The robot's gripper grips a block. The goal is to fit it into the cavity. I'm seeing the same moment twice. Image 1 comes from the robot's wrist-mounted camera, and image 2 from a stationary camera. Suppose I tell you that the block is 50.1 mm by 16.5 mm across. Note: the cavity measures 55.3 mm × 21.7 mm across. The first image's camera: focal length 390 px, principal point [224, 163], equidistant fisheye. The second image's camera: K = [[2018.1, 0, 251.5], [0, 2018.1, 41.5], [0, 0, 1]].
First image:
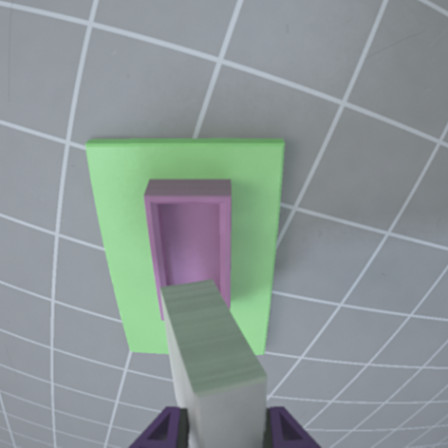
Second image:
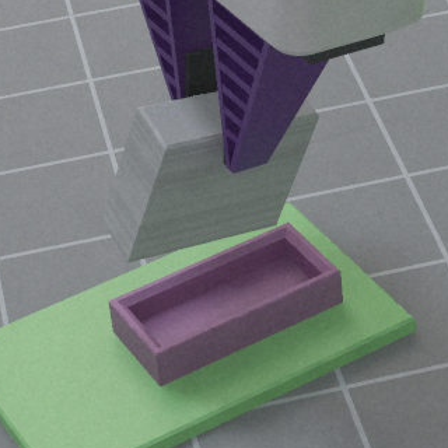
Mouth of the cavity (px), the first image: [191, 268]
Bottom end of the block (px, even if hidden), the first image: [191, 343]
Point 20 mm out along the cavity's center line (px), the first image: [187, 306]
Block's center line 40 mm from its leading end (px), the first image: [226, 431]
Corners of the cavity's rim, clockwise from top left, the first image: [156, 206], [219, 207], [220, 316], [169, 315]
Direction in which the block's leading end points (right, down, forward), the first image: [-0.29, -0.22, 0.93]
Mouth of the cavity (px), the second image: [224, 285]
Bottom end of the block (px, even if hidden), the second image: [189, 225]
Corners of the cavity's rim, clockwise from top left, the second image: [126, 302], [284, 232], [322, 268], [161, 341]
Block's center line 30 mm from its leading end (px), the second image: [215, 153]
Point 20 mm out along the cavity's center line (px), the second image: [218, 232]
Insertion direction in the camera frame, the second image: [0.08, 0.84, 0.54]
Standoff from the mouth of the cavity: 28.3 mm
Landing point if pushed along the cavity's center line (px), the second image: [198, 300]
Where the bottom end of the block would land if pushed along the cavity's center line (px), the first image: [196, 286]
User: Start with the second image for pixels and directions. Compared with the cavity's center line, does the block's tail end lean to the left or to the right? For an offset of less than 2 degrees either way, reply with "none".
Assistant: Right
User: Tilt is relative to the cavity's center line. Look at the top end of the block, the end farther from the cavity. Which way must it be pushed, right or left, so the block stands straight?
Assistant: Left
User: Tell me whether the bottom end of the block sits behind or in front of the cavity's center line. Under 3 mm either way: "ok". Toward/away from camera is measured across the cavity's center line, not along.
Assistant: In front
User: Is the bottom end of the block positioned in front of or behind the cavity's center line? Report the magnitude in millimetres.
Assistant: In front, 5.5 mm
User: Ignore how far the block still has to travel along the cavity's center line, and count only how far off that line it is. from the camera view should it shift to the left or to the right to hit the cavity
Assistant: to the right
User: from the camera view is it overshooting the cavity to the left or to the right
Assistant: to the left
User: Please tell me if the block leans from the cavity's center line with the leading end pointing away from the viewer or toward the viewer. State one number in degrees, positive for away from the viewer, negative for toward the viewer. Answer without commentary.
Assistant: 10
